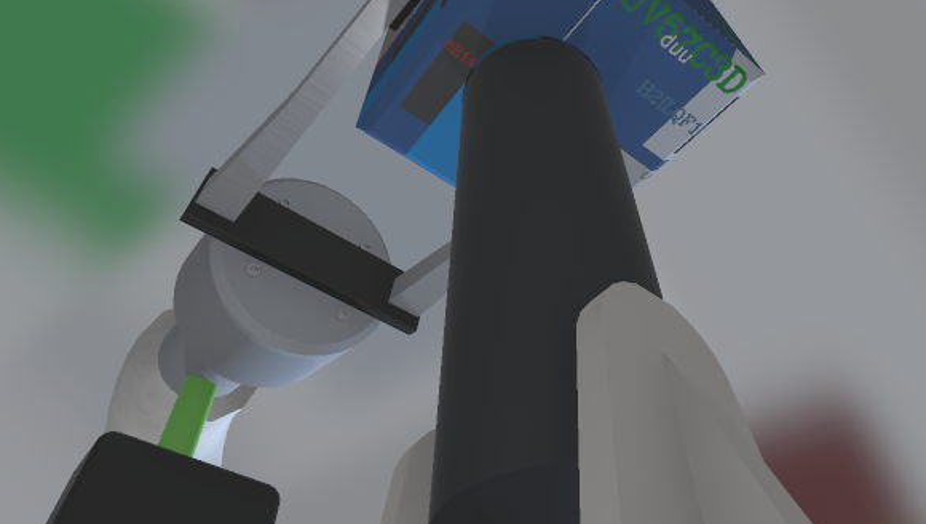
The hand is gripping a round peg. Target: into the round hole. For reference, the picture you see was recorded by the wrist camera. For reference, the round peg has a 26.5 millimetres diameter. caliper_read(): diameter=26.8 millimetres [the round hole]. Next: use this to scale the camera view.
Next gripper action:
It's lined up and straight, so push it straight in.
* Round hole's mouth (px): (532, 102)
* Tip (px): (533, 105)
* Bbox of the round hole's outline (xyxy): [462, 35, 603, 161]
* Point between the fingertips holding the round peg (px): (544, 378)
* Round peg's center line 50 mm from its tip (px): (551, 299)
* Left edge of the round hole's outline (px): (463, 110)
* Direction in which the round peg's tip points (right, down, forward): [0.00, -0.62, 0.78]
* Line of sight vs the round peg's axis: 29.1°
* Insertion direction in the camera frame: [0.00, -0.62, 0.78]
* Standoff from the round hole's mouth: 1.1 mm
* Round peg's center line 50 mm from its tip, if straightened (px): (551, 299)
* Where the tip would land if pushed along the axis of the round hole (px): (532, 103)
